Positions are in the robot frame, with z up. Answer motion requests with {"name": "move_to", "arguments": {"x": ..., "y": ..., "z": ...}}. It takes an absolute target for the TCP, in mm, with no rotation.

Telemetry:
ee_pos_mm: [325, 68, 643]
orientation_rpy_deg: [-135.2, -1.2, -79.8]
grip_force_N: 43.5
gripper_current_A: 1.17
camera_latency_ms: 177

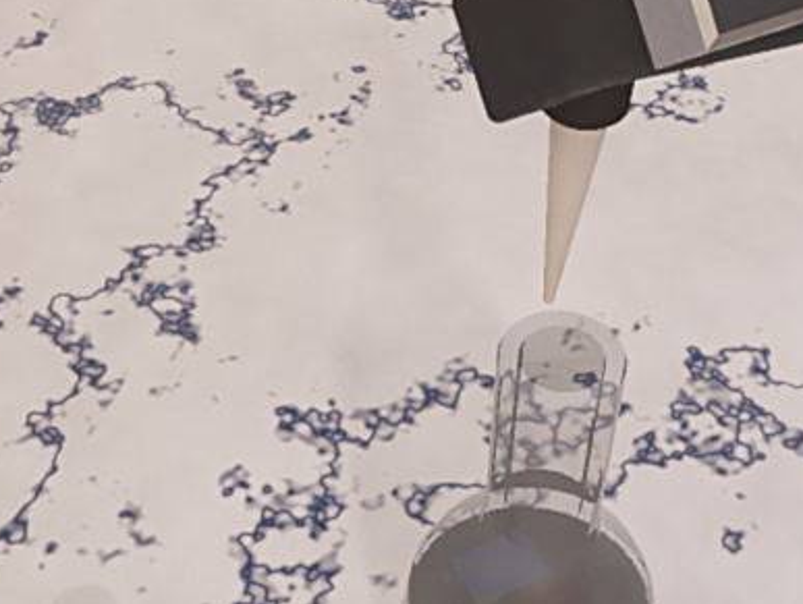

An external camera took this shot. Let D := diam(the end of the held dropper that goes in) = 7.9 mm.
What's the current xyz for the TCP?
[325, 68, 643]
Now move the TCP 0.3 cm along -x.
{"name": "move_to", "arguments": {"x": 322, "y": 68, "z": 643}}
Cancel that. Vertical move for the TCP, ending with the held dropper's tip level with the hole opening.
{"name": "move_to", "arguments": {"x": 325, "y": 68, "z": 636}}
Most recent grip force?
43.5 N
